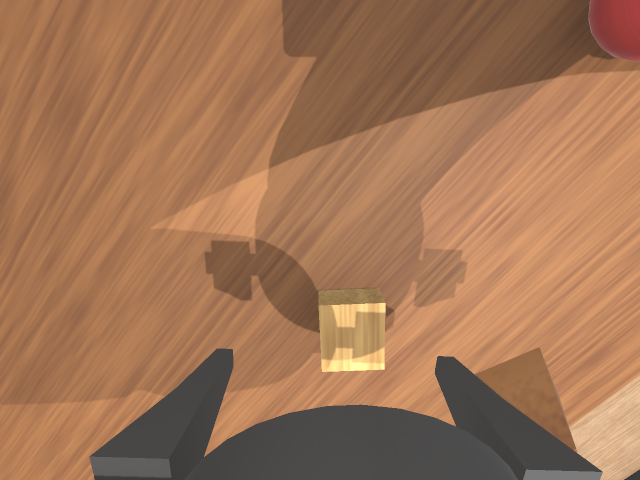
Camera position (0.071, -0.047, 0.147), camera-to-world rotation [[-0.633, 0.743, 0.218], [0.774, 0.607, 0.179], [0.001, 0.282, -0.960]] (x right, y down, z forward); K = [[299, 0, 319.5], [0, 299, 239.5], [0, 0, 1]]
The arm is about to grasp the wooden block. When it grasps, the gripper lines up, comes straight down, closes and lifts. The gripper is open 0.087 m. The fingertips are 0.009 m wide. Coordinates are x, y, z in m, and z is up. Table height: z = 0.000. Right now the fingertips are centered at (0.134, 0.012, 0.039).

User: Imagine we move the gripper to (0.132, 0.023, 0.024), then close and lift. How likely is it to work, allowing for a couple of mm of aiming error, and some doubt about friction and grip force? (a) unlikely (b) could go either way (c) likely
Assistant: a

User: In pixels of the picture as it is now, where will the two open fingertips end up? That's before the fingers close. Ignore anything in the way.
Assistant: (262, 346) and (442, 352)

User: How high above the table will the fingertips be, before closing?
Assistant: 0.024 m

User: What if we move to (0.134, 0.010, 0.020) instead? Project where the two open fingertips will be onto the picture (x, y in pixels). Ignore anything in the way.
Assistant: (239, 328) and (417, 334)

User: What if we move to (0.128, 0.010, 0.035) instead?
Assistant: (239, 340) and (439, 347)
